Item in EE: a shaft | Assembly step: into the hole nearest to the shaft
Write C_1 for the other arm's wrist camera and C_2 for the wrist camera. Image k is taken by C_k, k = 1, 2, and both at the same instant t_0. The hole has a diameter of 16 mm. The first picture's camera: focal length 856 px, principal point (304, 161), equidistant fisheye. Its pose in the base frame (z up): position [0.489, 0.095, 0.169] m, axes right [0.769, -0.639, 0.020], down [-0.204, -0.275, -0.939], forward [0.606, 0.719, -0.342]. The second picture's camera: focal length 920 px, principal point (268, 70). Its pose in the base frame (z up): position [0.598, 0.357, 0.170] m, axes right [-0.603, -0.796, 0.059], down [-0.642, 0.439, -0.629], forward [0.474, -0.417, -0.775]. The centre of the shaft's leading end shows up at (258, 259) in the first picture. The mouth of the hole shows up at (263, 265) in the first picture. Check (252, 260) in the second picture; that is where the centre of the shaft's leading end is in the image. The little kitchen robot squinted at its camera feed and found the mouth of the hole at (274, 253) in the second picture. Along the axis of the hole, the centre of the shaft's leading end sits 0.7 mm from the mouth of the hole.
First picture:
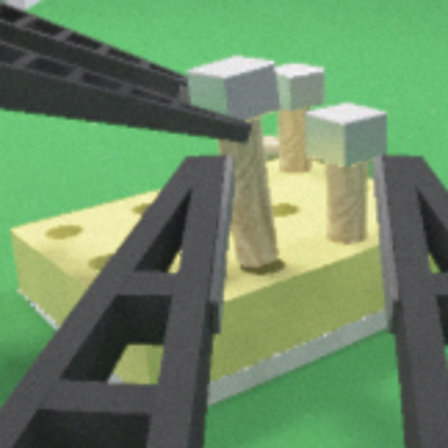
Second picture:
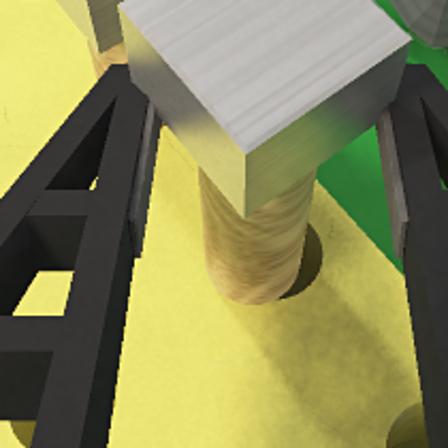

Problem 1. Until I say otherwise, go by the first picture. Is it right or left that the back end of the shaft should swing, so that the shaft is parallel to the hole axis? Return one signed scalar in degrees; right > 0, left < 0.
+5
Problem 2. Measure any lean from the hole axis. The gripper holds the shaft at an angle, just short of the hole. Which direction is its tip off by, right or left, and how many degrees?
Right, 5 degrees
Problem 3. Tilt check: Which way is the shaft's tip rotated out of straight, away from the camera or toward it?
The tip is rotated 2° away from the camera.
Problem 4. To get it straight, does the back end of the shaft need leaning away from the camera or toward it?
Away from the camera
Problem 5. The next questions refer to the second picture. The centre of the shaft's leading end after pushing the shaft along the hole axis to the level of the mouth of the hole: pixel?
(252, 262)
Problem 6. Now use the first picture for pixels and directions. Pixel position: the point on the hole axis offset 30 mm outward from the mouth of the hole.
(259, 182)
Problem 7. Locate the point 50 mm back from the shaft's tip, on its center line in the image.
(238, 122)
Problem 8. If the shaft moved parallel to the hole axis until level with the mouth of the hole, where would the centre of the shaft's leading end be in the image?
(258, 261)
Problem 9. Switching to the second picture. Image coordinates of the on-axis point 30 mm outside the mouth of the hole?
(275, 158)
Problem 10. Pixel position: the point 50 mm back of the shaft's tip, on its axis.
(259, 112)
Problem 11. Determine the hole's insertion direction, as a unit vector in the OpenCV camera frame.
[0.00, 0.59, 0.80]
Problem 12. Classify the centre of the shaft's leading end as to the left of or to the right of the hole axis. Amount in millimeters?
left, 3.6 mm
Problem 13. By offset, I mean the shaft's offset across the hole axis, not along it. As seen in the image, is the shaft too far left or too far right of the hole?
Too far left
